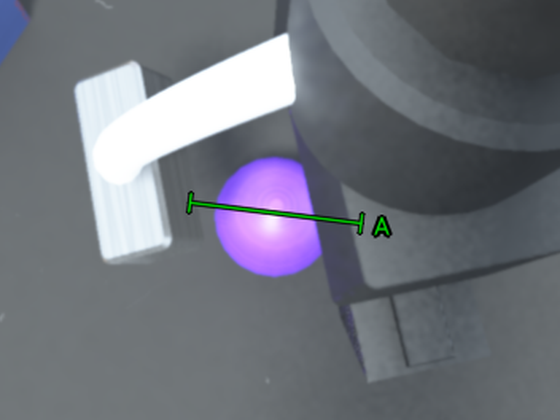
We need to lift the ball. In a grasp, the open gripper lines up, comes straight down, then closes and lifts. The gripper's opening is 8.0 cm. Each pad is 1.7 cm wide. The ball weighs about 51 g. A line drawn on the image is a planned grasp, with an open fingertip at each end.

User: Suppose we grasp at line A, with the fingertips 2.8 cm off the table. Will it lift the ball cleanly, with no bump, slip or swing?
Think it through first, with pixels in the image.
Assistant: Open fingertips: (190, 202) and (361, 223)
Way in: clear.
The fingers overlap it by 2.6 cm from their tips.
Width at the pads: 5.4 cm
Once gripped, the pads press on it about 10° from head-on.
Weight: about 51 g
Center of mass: (274, 216), 0.2 cm horizontally from the middle of where it's gripped
The pads can hold that.
Answer: Yes.
